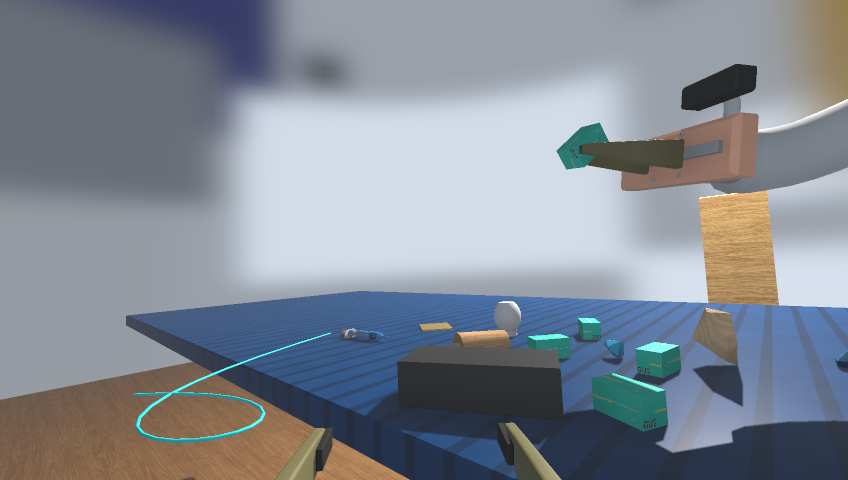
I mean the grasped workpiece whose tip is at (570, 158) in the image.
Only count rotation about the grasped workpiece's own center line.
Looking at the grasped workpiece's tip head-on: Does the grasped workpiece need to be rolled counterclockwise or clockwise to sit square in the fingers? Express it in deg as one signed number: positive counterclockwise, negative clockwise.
11.6
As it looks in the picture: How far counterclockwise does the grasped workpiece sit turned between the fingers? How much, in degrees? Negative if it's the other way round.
-11.6
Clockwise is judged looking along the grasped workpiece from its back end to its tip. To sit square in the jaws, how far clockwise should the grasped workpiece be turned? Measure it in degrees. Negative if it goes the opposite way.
11.6
